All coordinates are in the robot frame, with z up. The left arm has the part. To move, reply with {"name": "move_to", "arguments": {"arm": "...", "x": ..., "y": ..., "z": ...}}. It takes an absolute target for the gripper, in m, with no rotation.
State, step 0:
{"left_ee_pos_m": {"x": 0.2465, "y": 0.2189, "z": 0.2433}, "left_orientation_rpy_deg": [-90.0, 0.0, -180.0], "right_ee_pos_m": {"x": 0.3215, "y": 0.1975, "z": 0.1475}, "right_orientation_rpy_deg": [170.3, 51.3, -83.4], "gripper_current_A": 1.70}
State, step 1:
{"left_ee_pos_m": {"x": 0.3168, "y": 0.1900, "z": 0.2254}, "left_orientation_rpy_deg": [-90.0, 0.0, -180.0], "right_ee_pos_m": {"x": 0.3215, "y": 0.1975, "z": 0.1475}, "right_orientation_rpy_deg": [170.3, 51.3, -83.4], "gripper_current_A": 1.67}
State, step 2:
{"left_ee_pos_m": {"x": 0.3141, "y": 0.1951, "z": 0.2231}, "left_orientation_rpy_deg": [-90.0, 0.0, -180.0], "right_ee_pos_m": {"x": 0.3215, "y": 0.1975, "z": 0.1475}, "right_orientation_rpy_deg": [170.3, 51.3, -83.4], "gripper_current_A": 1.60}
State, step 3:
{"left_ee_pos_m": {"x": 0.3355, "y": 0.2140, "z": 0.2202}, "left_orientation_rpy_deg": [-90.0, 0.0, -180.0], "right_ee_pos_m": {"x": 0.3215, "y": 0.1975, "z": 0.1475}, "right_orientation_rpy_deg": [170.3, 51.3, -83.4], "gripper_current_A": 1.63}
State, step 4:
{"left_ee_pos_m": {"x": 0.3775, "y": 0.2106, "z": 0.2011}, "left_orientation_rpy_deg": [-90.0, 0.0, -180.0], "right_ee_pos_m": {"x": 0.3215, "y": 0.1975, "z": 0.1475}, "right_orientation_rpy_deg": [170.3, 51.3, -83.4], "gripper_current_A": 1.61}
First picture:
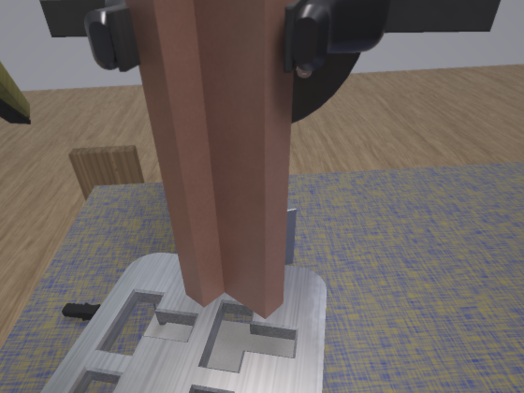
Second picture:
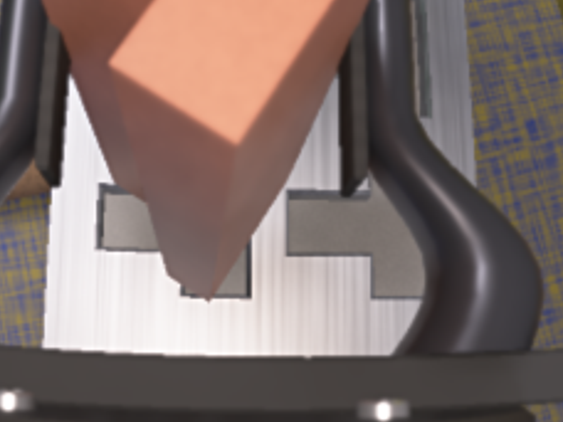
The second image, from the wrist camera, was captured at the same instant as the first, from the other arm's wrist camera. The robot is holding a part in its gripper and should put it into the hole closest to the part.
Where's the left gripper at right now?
{"x": 0.3775, "y": 0.2106, "z": 0.2011}
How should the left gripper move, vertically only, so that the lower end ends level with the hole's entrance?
{"name": "move_to", "arguments": {"arm": "left", "x": 0.3775, "y": 0.2106, "z": 0.1774}}
